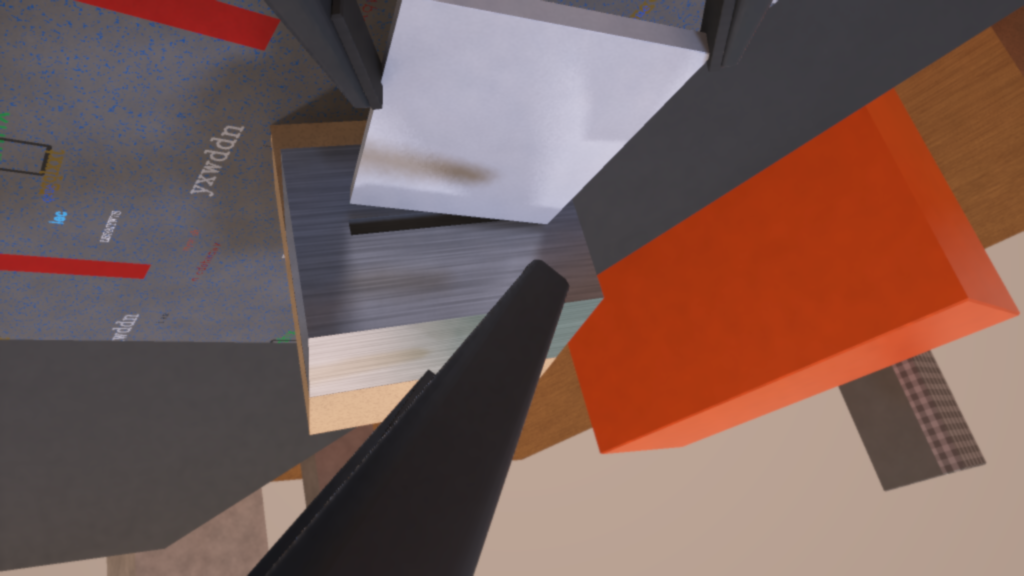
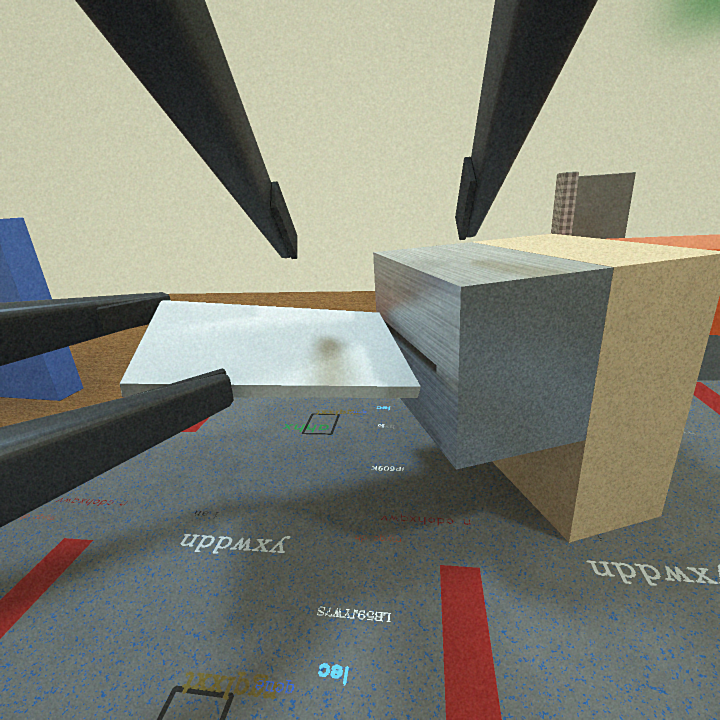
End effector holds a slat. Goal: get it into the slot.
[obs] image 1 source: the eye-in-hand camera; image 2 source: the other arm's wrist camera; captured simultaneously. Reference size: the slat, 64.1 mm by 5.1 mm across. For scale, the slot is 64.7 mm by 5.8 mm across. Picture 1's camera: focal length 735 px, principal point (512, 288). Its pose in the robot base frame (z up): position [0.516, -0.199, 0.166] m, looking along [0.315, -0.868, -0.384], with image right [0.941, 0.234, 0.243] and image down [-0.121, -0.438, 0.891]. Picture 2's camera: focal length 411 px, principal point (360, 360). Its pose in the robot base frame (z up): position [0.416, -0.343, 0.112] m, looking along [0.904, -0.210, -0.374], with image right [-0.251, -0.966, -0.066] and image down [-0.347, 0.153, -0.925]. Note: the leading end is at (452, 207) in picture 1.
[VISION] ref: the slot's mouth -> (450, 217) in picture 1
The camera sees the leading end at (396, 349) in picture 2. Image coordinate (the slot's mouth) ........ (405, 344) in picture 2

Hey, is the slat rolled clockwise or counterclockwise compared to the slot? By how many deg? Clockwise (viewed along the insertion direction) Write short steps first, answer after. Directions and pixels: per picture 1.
Across its leading end, its midline runs from (350, 196) to (546, 217)
Matched to the slot, that would run from (351, 214) to (544, 199)
So it's rolled about 11° clockwise
Answer: clockwise, 11 degrees
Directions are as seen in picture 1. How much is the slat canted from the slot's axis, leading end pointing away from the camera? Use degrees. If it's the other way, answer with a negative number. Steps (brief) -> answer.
If it were straight, the slat would be seen about 34° from end-on
It's seen about 26° from end-on
Its back end leans 34 - 26 = 8° toward the camera, so its leading end points away from the camera
Answer: 8
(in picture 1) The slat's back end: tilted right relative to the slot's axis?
yes
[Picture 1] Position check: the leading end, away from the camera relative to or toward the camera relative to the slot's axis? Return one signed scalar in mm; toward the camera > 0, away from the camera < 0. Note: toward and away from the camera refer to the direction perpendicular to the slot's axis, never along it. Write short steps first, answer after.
Picture 1: leading end at (452, 207), slot at (450, 217)
Picture 2: leading end at (396, 349), slot at (405, 344)
Let g be the gap along the axis, d the offset away from picture 1's camera, and s the offset to the right in picture 1
s ≈ -0.5 mm
In picture 1 it looks 3.5 mm out along the axis: 0.54 g + 0.84 d = 3.5
In picture 2 it looks 4.3 mm out along the axis: 0.95 g + 0.24 d + 0.21 s = 4.3
Solving: g = 4.3 mm, d = 1.4 mm
Answer: -1.4
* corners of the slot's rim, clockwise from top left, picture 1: (348, 219), (541, 202), (545, 216), (350, 235)
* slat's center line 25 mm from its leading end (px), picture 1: (471, 174)
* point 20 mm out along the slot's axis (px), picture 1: (461, 183)
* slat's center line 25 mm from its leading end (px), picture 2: (339, 347)
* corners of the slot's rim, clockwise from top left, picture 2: (382, 319), (436, 365), (436, 379), (383, 330)
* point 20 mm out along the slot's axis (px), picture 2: (361, 351)
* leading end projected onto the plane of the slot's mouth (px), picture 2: (405, 347)
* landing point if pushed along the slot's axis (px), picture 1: (450, 214)
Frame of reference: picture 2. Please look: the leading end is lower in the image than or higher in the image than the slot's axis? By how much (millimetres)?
lower, 1.3 mm
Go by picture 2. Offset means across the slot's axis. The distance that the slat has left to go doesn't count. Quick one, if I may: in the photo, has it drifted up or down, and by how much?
Down, 1.3 mm
